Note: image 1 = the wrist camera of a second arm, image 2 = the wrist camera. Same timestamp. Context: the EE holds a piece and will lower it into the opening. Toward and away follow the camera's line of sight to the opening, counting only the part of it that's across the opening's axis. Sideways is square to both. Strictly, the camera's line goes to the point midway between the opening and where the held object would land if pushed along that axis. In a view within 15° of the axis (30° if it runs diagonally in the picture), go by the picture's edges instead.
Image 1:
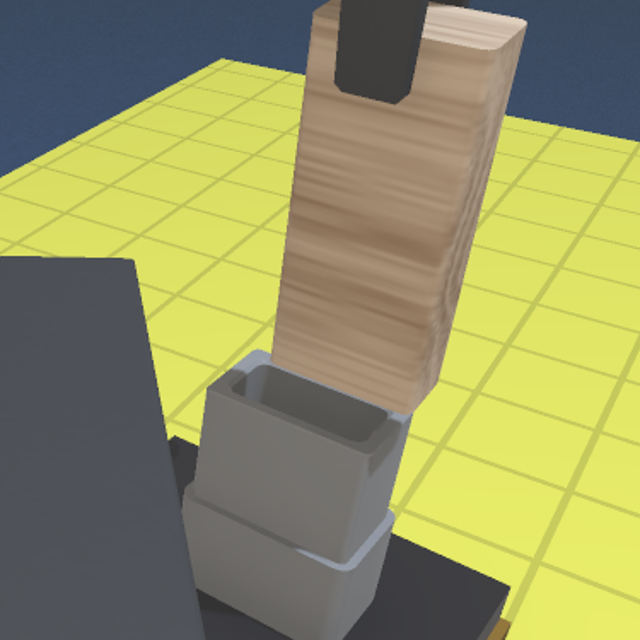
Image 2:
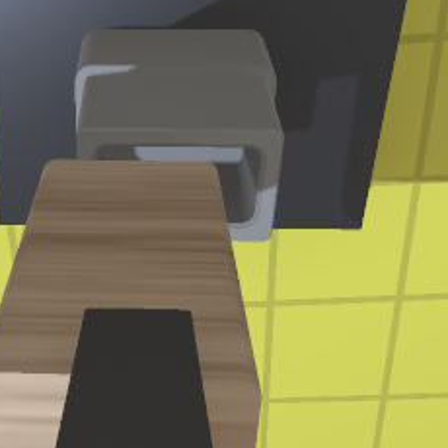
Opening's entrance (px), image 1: (309, 398)
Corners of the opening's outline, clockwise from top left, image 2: (95, 148), (262, 149), (253, 225), (96, 223)
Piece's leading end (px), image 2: (129, 202)
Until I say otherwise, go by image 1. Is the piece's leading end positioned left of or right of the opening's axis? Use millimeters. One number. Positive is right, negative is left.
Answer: +7.5
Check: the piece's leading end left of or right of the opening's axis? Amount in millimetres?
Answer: Right, 7.5 mm
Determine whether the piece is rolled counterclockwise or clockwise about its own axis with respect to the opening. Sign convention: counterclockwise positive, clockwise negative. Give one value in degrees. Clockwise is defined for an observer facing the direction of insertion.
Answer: 0
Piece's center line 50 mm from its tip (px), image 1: (393, 146)
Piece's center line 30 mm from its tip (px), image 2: (125, 271)
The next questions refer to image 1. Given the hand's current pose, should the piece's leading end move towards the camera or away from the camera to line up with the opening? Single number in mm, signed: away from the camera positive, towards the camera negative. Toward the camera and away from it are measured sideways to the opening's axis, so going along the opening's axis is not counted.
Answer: +5.9
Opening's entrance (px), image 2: (176, 187)
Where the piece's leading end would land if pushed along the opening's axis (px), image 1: (341, 419)
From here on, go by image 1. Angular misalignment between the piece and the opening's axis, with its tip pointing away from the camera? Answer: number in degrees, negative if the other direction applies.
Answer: +6
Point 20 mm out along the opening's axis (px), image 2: (179, 237)
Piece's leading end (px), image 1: (352, 369)
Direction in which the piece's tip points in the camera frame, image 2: [0.07, -0.53, 0.85]
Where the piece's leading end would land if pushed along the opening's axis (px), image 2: (130, 172)
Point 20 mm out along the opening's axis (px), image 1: (324, 318)
